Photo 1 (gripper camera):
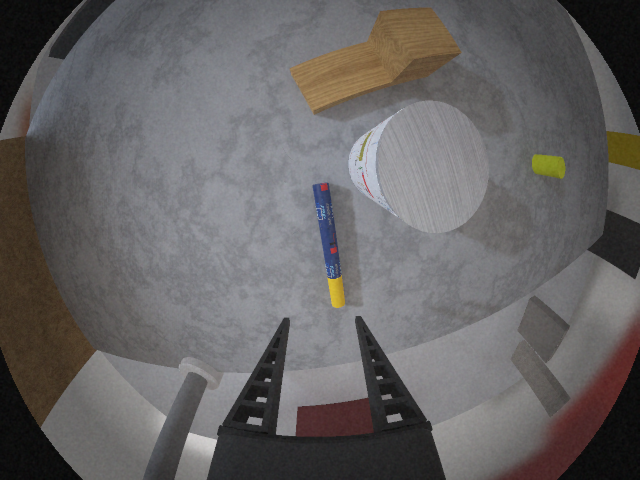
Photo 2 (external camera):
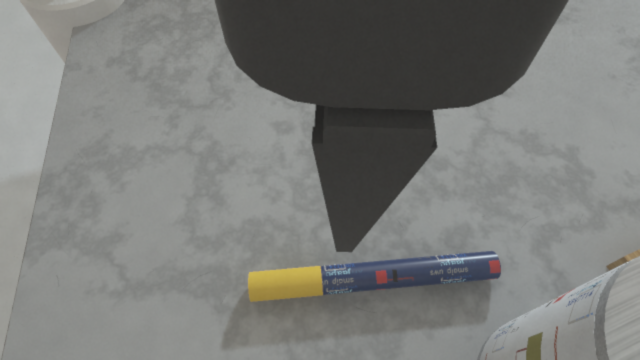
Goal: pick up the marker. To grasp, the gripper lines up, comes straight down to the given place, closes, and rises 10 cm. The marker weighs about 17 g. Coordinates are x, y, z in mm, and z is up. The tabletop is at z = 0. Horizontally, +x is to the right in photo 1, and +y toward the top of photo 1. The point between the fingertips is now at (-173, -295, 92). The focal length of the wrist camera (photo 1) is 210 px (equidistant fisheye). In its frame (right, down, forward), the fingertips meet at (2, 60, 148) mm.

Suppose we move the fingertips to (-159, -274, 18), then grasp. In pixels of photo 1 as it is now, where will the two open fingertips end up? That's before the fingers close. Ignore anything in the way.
(311, 255) and (359, 254)

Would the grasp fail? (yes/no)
yes
